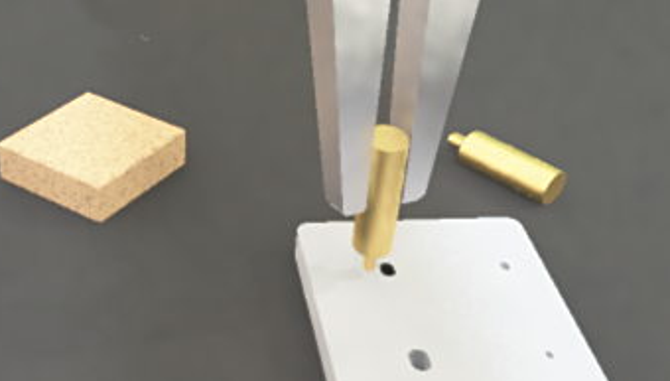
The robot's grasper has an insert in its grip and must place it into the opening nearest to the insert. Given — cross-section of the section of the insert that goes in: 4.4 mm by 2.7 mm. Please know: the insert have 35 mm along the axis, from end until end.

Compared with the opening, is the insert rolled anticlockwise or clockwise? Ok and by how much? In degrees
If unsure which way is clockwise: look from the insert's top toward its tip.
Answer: Hard to tell from this view: somewhere between 32 deg clockwise and 11 deg anticlockwise. A closer look or another angle would help.
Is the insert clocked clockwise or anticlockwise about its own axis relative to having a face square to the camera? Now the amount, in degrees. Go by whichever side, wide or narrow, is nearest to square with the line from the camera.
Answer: Hard to tell from this view: probably between 19 deg clockwise and 24 deg anticlockwise. A closer look or another angle would help.
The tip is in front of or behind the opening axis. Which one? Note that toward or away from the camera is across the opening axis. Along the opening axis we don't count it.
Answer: In front
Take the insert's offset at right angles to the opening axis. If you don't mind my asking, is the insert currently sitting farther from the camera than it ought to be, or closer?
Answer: closer
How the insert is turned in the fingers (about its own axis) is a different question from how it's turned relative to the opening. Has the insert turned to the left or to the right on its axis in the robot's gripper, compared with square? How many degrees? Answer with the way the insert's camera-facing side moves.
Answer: Hard to tell from this view: somewhere between 62 deg left and 19 deg left. I'd look again from closer, or from another side.
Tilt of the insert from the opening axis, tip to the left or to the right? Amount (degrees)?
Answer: 0 deg
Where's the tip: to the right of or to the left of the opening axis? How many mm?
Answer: Left, 5 mm
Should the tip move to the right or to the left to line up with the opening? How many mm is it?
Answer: Right, 5 mm
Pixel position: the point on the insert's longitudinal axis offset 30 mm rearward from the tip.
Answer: (384, 159)
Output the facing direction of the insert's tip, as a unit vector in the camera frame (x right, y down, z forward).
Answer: [-0.04, 0.80, 0.59]
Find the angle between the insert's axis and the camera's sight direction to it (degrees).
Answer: 53 deg
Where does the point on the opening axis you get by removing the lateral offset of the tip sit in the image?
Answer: (388, 263)
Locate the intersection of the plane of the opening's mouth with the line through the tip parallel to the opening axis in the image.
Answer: (367, 272)
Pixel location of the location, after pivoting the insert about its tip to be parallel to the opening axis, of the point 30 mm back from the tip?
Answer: (384, 159)
